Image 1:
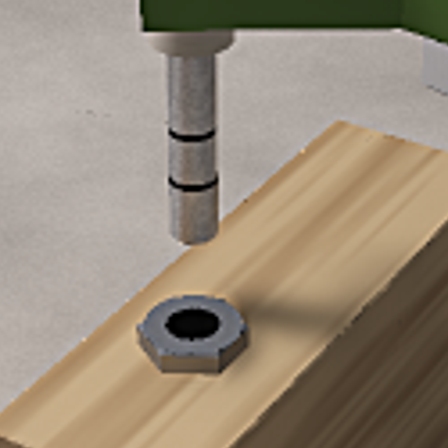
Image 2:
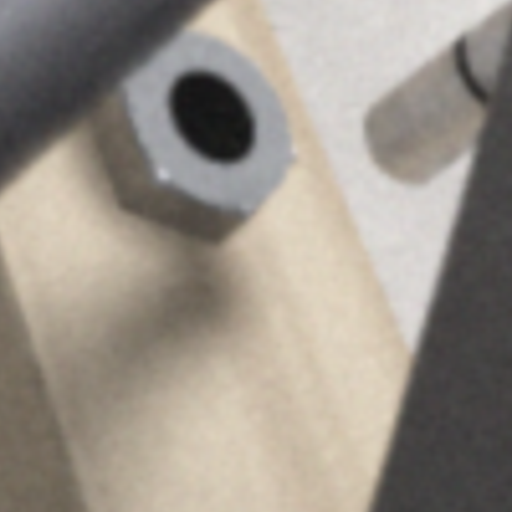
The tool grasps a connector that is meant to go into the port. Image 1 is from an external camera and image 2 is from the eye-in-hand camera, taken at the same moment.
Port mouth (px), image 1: [192, 324]
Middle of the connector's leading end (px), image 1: [194, 236]
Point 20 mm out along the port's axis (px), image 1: [189, 195]
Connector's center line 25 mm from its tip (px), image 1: [191, 72]
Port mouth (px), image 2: [212, 116]
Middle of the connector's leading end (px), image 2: [390, 150]
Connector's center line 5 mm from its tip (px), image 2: [445, 108]
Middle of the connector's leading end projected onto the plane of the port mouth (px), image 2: [307, 214]
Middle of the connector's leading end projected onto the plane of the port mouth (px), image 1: [195, 284]
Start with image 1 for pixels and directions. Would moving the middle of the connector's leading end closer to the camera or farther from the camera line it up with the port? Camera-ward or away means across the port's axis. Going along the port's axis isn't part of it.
Closer
